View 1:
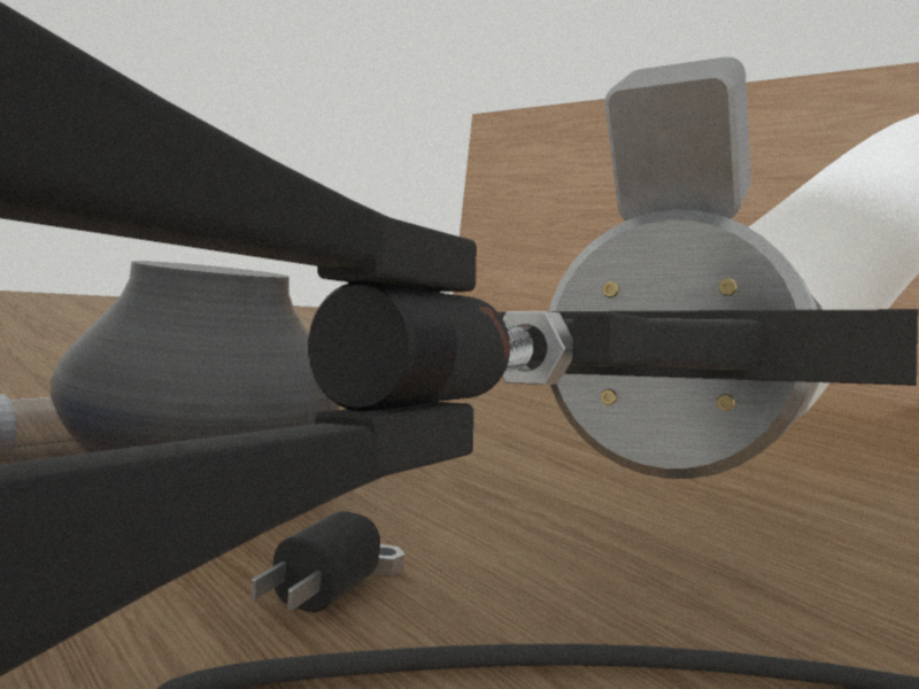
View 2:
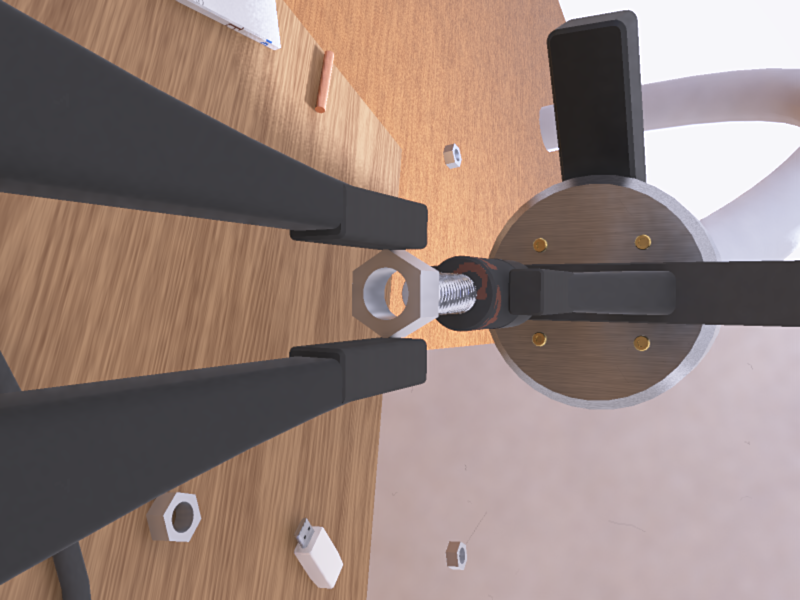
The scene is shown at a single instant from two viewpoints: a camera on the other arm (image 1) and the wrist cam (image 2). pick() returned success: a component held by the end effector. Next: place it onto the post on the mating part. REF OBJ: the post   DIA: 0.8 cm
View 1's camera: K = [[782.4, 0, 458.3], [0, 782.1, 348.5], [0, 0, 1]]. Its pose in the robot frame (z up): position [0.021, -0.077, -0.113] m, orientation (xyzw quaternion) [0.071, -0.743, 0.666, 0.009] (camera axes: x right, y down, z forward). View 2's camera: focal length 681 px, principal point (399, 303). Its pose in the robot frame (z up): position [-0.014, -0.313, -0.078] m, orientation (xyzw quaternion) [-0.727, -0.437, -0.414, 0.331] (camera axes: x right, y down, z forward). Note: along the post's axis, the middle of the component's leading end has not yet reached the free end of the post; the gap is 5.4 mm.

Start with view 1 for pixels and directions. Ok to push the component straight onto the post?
Yes. It's lined up and straight, so guide it straight on.
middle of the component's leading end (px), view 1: (524, 347)
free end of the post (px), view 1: (512, 347)
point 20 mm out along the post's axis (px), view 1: (555, 348)
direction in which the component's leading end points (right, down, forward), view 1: [-0.47, -0.01, -0.88]
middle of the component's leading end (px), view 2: (405, 293)
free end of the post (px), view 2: (419, 293)
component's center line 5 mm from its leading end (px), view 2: (391, 293)
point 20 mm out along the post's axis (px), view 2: (359, 293)
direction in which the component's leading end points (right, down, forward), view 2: [0.49, -0.01, 0.87]
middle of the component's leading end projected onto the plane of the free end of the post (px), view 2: (420, 293)
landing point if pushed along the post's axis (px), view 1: (512, 347)
